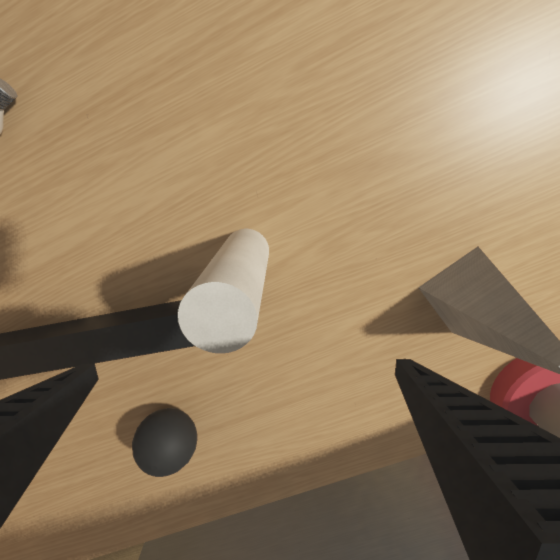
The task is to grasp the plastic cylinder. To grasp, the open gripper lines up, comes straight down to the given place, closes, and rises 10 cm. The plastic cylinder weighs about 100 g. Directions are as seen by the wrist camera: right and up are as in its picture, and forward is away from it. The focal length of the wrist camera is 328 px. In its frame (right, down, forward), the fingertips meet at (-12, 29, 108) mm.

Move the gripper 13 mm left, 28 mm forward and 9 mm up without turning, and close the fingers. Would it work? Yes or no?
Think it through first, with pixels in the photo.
Open fingertips: (101, 332) and (338, 327)
Their height above the table: 128 mm
Way in: clear.
Between the pads: nothing. They close 9 mm short of it.
Answer: No

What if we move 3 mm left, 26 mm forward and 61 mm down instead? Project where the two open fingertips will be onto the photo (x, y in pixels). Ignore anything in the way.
(124, 501) and (363, 499)

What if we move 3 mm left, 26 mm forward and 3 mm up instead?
(125, 346) and (365, 342)

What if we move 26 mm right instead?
(174, 371) and (474, 366)

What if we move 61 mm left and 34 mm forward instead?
(0, 349) and (225, 345)

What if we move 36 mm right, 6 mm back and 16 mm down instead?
(200, 427) and (518, 423)

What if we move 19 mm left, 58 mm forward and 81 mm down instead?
(123, 499) and (316, 498)

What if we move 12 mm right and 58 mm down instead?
(133, 545) and (432, 544)
